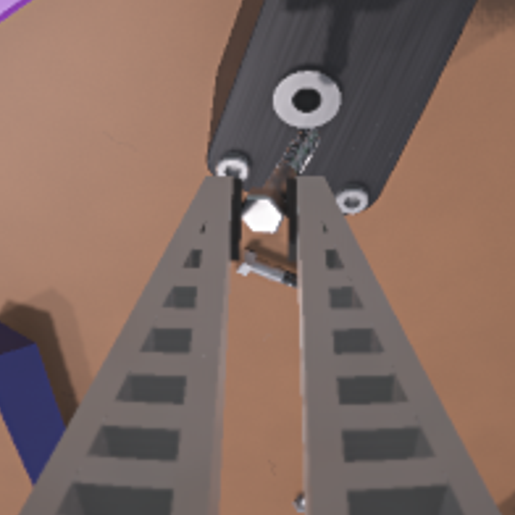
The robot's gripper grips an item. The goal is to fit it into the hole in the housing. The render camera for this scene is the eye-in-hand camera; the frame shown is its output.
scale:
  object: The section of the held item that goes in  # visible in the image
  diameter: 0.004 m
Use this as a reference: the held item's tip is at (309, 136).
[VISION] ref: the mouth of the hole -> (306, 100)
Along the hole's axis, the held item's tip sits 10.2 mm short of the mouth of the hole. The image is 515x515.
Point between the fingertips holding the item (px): (264, 186)
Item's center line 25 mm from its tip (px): (260, 215)
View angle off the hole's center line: 32.7°
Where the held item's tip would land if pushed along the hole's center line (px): (307, 103)
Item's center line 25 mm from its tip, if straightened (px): (315, 235)
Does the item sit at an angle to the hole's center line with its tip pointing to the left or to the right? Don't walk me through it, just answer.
Right
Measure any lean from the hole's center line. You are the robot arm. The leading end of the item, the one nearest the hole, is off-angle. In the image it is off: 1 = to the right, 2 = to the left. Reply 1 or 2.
1
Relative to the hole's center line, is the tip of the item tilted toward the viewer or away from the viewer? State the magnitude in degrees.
Away, 7.7°
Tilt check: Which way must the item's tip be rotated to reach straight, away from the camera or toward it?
The tip must be rotated 7.7° toward the camera.
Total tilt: 19.5°
